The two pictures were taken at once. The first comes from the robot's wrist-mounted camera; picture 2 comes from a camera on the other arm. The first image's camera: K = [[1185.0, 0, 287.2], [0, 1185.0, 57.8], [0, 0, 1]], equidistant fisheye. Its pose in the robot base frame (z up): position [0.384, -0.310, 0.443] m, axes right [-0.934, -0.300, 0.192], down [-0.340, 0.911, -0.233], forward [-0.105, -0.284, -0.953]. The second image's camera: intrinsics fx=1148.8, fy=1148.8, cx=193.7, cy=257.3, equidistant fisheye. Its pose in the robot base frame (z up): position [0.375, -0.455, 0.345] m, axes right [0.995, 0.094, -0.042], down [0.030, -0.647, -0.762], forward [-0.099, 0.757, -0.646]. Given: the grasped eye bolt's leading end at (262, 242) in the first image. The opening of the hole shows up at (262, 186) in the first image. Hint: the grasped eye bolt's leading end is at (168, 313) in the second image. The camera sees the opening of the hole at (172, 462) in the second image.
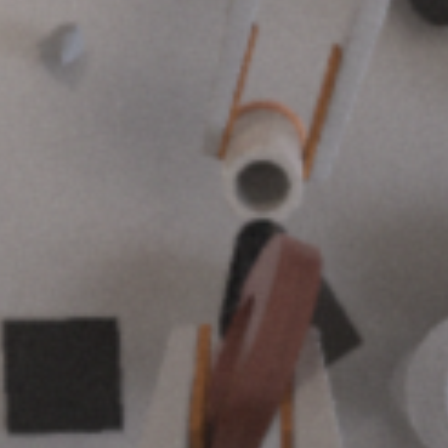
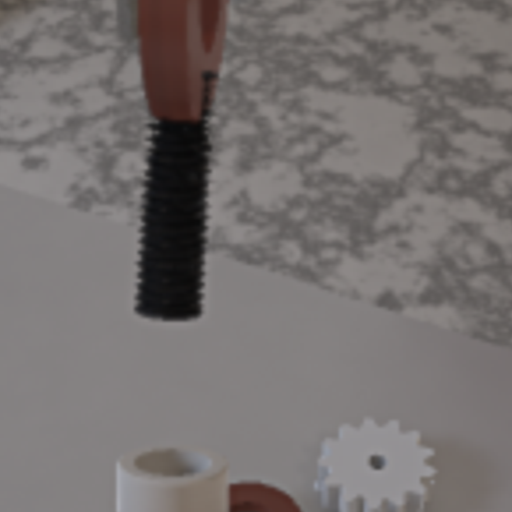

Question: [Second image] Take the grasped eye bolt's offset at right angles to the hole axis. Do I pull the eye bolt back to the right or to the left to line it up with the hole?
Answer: right
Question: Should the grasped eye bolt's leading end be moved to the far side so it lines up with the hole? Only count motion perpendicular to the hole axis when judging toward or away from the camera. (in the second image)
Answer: no
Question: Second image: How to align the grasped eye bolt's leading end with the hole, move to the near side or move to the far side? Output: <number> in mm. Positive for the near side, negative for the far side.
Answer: 2.4
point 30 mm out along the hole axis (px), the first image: (261, 249)
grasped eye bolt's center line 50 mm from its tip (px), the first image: (241, 383)
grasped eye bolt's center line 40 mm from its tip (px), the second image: (187, 26)
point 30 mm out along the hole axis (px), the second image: (174, 256)
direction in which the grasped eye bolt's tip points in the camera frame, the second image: [-0.07, 0.98, 0.17]
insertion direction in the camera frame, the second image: [-0.01, 0.98, 0.18]
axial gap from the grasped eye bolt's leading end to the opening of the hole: 21.3 mm
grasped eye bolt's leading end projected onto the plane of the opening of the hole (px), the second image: (167, 456)
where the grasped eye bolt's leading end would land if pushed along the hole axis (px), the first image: (263, 198)
